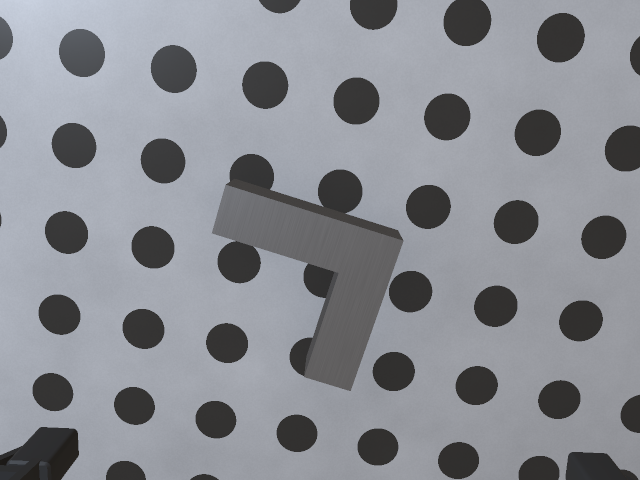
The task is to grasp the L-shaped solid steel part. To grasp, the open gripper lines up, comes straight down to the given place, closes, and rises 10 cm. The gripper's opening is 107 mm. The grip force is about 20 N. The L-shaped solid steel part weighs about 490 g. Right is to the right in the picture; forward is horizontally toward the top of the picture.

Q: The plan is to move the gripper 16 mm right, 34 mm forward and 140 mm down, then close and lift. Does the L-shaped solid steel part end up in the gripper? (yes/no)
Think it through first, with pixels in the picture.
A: Open fingertips: [241, 200] and [489, 210]
Their height above the table: 10 mm
Way in: a finger hits the L-shaped solid steel part at [218, 211].
Answer: no
